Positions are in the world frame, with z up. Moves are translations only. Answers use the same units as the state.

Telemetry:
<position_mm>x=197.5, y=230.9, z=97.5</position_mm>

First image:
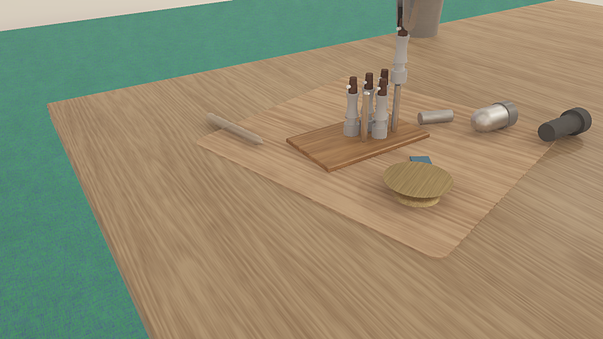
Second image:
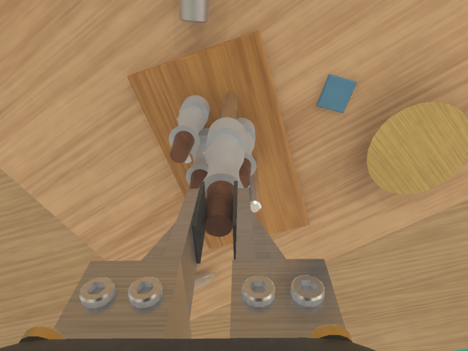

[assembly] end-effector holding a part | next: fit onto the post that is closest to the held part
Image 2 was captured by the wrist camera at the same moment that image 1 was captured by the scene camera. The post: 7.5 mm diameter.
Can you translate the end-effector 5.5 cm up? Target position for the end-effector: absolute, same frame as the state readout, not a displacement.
x=197.5, y=230.9, z=152.5
